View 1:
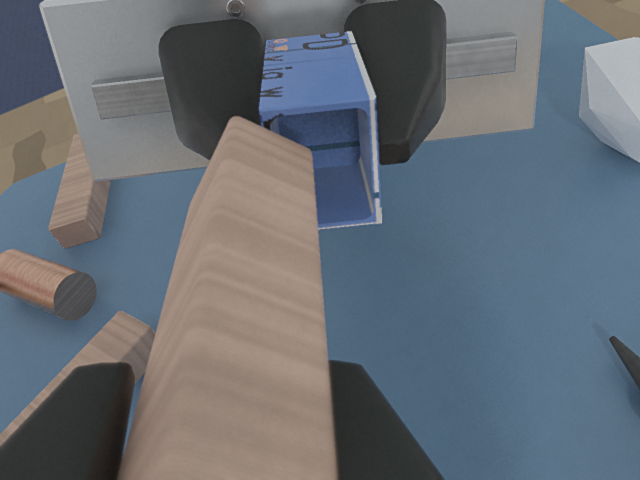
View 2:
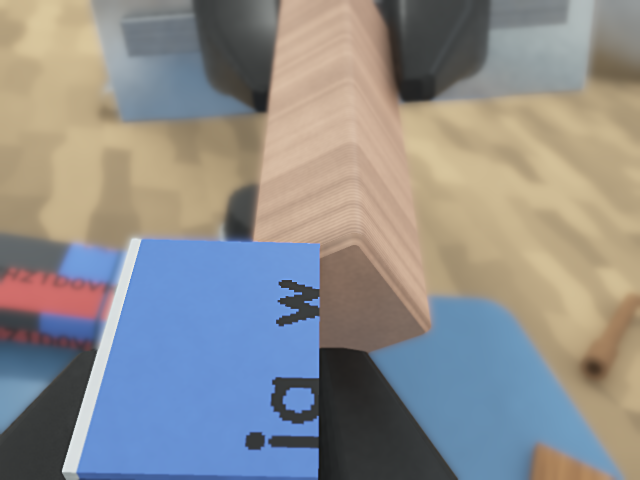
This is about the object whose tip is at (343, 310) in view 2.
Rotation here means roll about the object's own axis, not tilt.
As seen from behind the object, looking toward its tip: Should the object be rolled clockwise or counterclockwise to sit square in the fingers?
Counterclockwise

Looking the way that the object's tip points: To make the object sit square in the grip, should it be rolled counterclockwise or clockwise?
Counterclockwise

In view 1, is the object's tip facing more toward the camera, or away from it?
Away
